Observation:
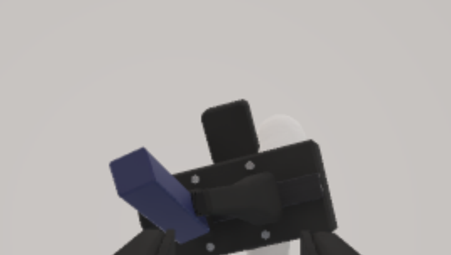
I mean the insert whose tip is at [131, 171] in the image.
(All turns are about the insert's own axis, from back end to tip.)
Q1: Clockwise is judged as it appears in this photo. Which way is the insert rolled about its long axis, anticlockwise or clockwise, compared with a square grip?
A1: anticlockwise
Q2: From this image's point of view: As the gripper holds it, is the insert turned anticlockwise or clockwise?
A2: anticlockwise
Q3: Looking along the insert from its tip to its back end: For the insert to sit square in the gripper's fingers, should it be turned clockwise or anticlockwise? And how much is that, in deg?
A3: 11° clockwise
